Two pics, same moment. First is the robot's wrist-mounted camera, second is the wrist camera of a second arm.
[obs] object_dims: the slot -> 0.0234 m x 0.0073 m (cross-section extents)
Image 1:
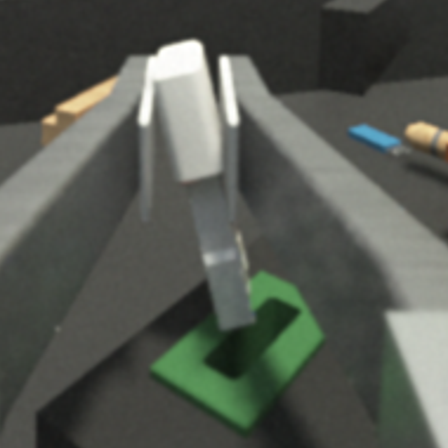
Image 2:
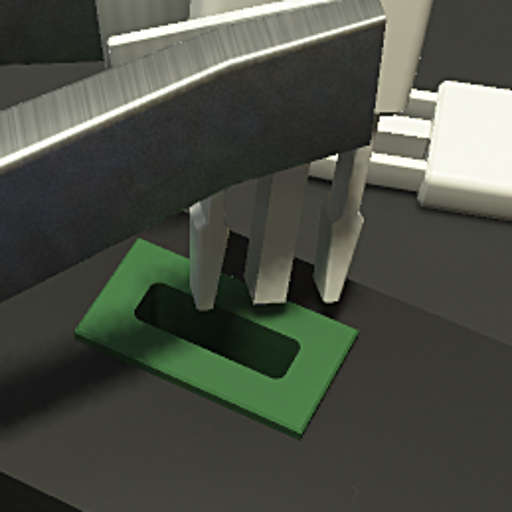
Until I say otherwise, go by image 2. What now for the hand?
Swing the held clip's upper end 16° toward the camera, pivoting on its tip. Twist it 37° clockwise, as seen from its upper end. Shift the held clip 6 mm left and 5 mm toward the camera. Then push it straight in.
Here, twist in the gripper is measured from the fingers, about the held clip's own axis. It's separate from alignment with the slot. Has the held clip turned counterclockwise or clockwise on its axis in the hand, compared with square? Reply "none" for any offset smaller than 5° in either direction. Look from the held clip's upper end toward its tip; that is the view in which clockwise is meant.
none
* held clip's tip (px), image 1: (234, 295)
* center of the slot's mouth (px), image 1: (254, 334)
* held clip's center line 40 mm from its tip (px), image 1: (184, 88)
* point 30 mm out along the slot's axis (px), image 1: (260, 172)
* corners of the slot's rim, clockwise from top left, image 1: (199, 362), (270, 294), (304, 310), (235, 383)
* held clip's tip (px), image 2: (264, 292)
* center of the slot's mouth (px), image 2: (216, 329)
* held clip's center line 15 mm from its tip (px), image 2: (279, 193)
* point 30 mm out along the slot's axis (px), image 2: (233, 168)
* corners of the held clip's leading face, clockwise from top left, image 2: (189, 283), (327, 275), (339, 301), (197, 310)
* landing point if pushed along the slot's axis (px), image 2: (262, 304)
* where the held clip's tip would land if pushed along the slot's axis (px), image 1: (234, 308)
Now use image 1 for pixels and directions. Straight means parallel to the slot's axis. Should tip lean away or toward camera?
away
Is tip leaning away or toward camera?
toward
